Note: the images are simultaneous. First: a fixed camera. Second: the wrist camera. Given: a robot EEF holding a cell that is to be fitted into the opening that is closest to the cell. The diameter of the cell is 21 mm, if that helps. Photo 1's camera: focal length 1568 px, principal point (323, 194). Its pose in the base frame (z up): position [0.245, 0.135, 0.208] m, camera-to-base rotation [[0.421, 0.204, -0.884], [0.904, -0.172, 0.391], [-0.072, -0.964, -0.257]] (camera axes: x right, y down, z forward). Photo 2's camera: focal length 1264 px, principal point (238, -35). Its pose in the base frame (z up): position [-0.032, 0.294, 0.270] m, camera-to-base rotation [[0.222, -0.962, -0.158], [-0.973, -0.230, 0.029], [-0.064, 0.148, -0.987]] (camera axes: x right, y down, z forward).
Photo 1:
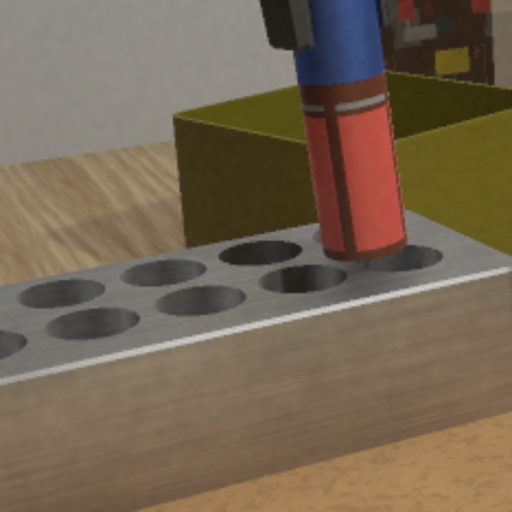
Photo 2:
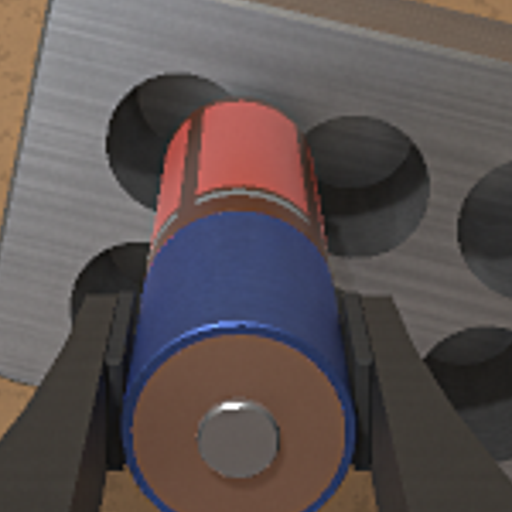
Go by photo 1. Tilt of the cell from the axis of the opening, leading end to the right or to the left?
Right

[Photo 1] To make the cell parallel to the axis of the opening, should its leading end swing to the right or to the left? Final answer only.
Left

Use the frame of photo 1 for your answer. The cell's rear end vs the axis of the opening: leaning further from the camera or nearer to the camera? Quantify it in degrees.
Nearer, 1°

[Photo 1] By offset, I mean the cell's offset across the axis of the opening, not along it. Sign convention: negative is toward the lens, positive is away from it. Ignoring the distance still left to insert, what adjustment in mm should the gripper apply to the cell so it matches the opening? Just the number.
4.4

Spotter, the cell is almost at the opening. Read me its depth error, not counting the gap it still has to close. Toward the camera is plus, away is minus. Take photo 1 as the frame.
+4.4 mm

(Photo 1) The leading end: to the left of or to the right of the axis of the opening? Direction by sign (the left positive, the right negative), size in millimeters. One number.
+8.1

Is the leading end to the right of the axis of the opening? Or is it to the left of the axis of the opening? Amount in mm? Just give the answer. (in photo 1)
Left, 8.1 mm
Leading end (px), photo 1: (365, 248)
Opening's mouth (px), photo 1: (399, 258)
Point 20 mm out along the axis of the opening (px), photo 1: (394, 180)
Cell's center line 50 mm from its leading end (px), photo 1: (337, 48)
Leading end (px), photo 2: (238, 166)
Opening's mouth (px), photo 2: (179, 145)
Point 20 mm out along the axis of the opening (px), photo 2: (162, 189)
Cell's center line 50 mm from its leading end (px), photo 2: (238, 329)
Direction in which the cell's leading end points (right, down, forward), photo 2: [0.00, -0.18, 0.98]
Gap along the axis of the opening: 4.5 mm
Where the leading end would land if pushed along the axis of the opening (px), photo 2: (240, 157)
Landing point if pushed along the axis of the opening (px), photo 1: (367, 265)
